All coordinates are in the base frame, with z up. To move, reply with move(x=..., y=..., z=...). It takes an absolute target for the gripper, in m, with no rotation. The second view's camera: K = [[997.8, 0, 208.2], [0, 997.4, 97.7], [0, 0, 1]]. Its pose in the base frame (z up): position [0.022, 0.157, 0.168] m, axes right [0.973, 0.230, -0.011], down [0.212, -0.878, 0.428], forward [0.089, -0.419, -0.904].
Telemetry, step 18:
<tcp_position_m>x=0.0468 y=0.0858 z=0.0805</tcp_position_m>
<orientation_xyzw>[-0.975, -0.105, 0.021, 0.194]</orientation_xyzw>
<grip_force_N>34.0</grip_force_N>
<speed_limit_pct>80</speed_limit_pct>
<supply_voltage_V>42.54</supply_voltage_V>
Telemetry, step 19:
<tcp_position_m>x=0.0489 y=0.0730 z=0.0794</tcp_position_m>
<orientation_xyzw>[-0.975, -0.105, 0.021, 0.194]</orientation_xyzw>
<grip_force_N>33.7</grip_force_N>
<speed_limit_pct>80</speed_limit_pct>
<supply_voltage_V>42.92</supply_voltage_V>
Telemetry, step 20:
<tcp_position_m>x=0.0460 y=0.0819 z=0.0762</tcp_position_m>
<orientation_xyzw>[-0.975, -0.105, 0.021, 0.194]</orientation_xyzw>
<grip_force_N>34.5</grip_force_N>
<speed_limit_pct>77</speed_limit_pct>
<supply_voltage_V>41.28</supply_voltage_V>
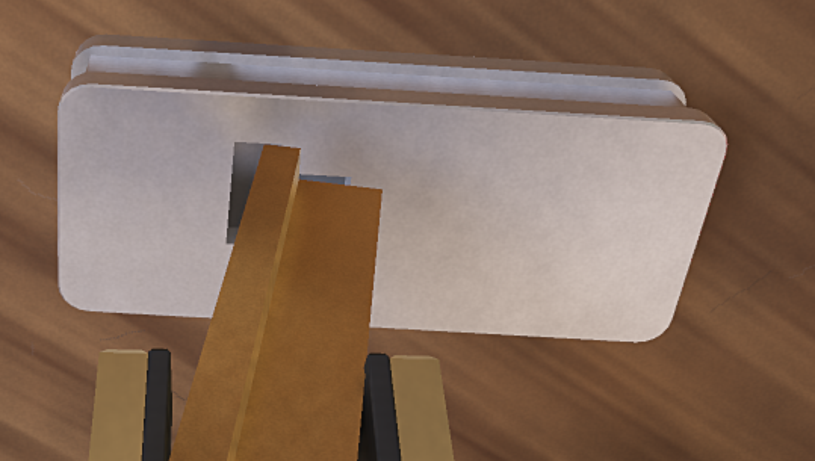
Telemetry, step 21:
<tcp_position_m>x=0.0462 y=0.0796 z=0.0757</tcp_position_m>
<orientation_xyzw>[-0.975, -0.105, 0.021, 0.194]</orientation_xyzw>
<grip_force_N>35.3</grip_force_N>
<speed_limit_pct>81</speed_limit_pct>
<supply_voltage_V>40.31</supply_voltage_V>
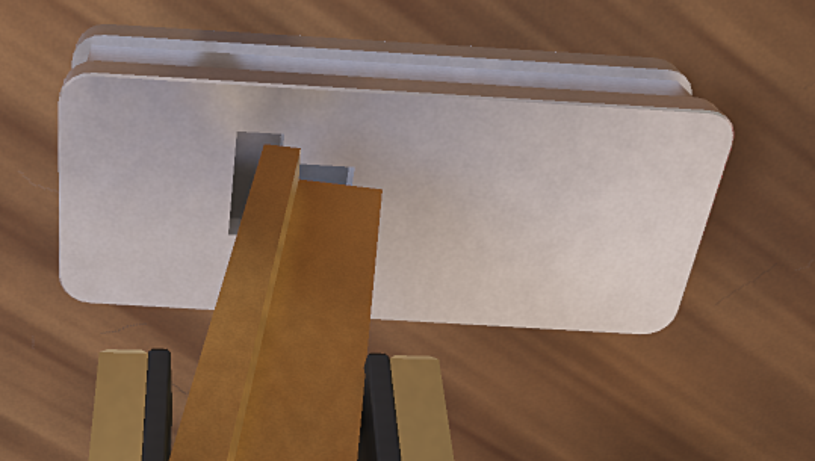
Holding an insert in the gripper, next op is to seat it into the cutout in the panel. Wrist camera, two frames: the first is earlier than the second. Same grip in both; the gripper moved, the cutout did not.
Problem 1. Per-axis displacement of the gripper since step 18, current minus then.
x=-0.0006 y=-0.0062 z=-0.0048
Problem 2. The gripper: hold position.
move(x=0.0462, y=0.0796, z=0.0757)
